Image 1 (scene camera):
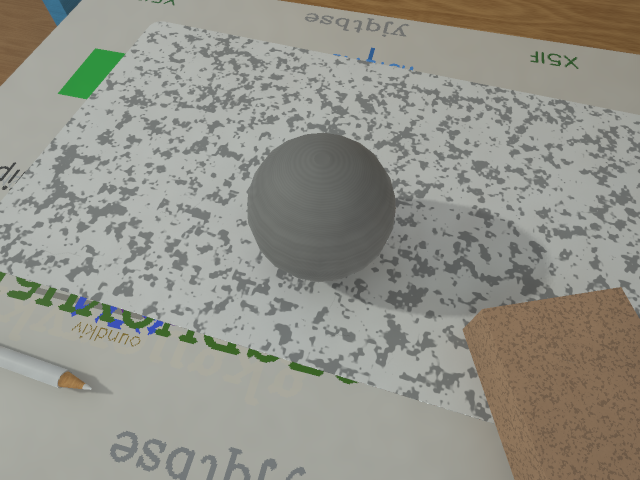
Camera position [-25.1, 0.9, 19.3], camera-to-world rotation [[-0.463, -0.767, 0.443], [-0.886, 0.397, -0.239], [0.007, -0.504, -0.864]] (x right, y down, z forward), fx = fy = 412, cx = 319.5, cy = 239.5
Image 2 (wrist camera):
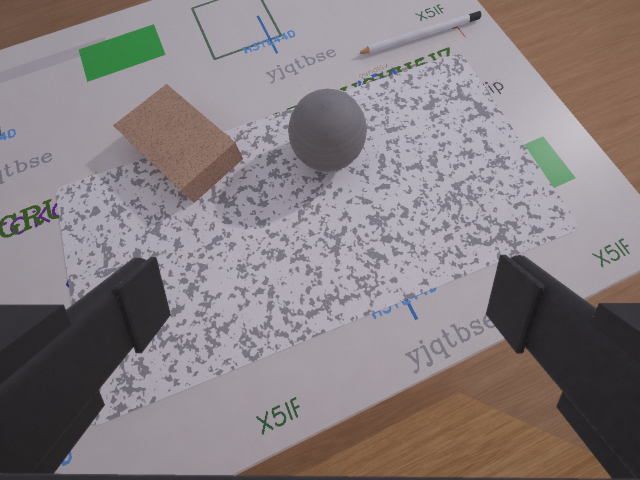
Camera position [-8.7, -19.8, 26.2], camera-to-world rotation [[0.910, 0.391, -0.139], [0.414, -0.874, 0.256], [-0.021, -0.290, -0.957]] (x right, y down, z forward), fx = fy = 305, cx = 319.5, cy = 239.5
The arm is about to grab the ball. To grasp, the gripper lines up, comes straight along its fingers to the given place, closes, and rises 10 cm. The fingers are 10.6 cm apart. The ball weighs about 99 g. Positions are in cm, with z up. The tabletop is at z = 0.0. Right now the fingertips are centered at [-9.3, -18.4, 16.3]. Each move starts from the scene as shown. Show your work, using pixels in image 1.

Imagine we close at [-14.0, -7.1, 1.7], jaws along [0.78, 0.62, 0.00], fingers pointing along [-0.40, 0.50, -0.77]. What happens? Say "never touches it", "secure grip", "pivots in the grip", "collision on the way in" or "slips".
Open fingertips: [265, 155] and [449, 220]
Their height above the table: 1.7 cm
Way in: clear.
The fingers overlap it by 1.8 cm from their tips.
They meet a corner or a slope.
That's too steep for friction to hold.
Answer: slips

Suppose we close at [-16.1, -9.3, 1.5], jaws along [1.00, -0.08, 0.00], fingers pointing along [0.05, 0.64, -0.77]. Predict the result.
Open fingertips: [364, 132] and [464, 285]
Their height above the table: 1.5 cm
Way in: clear.
Between the pads: nothing. They close 1.0 cm to the side of it.
Answer: The fingers miss it, and close on air.
